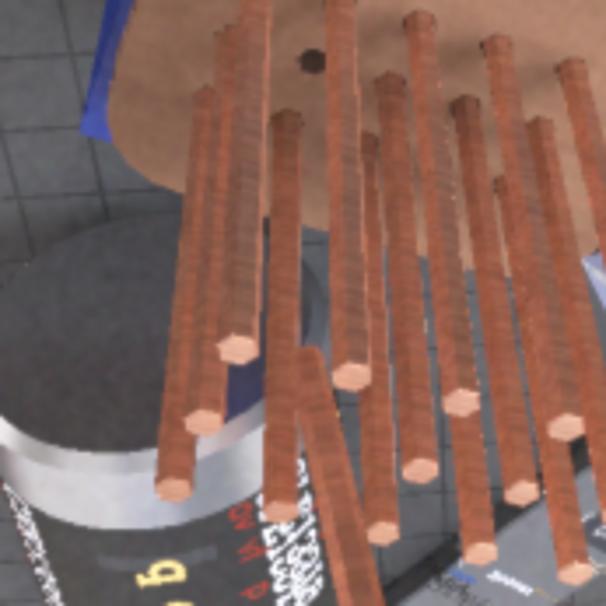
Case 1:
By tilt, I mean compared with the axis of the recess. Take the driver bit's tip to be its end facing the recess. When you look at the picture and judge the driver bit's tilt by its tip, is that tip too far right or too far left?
The tip is too far left.
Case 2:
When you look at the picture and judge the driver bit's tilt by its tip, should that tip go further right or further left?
The tip should go further right.
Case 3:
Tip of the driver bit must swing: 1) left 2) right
2
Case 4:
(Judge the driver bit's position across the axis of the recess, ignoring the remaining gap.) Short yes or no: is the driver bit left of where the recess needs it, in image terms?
Yes
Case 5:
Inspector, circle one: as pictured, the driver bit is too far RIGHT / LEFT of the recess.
Left
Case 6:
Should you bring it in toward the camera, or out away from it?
In toward the camera
